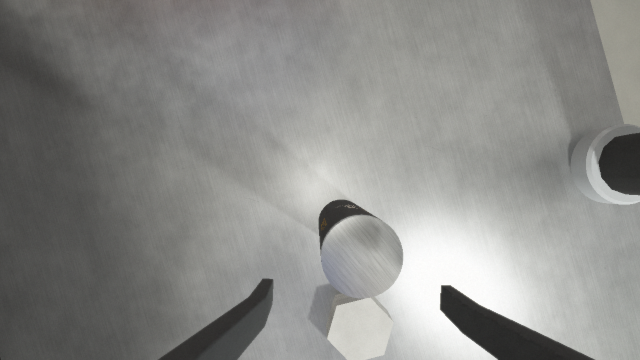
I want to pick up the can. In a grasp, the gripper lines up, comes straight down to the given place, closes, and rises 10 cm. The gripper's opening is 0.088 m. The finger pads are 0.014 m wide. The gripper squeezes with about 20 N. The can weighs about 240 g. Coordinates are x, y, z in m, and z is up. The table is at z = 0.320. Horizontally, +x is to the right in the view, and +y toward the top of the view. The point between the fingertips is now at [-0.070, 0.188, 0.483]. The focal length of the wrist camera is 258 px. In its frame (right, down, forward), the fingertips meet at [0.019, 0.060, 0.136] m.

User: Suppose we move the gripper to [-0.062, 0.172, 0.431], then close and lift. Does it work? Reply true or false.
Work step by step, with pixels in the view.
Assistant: Open fingertips: [295, 283] and [416, 287]
Their height above the table: 0.111 m
Way in: clear.
The fingers overlap it by 0.023 m from their tips.
They only catch its edge, so the first finger pushes it aside.
Answer: false

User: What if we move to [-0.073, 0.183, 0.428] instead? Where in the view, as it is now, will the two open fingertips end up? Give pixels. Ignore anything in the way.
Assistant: [281, 265] and [400, 270]

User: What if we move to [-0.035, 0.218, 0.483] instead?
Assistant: [340, 234] and [506, 240]

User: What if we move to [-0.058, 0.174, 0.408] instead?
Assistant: [303, 268] and [411, 272]

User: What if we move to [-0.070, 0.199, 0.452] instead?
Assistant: [281, 253] and [416, 258]
